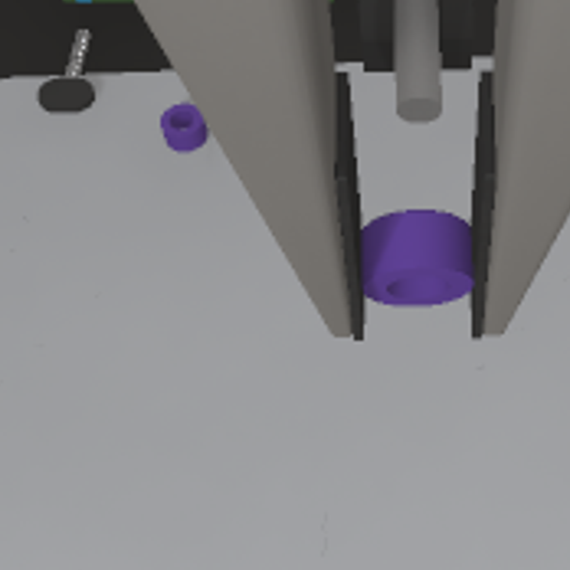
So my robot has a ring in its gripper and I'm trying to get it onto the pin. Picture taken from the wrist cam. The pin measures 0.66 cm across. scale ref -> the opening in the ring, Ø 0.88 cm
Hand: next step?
Swing the ring's back end 5.1° closer to the camera, pivoting on its leading end. Shift the ring 1.1 mm right and 3.0 mm closer to the camera. Then slide it straight on.
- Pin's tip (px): [419, 110]
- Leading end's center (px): [415, 231]
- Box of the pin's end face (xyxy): [396, 97, 442, 123]
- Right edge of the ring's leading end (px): [470, 228]
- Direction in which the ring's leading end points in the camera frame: [-0.05, -0.97, 0.23]
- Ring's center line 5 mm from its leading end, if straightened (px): [416, 263]
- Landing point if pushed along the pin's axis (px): [412, 122]
